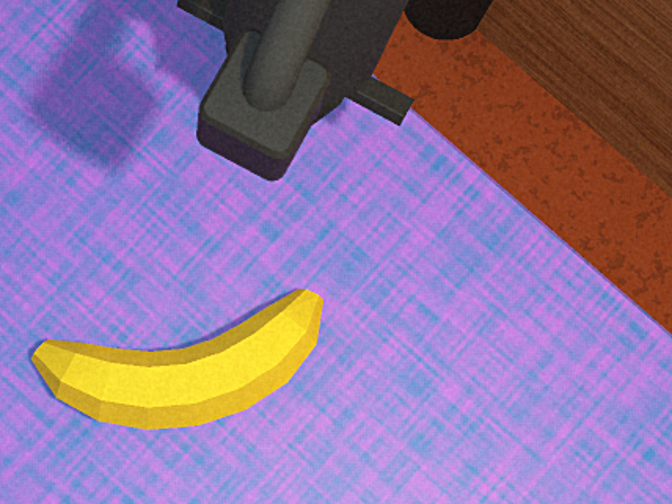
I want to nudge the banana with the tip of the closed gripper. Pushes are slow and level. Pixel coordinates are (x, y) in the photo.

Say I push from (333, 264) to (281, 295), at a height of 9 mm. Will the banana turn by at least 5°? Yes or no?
No
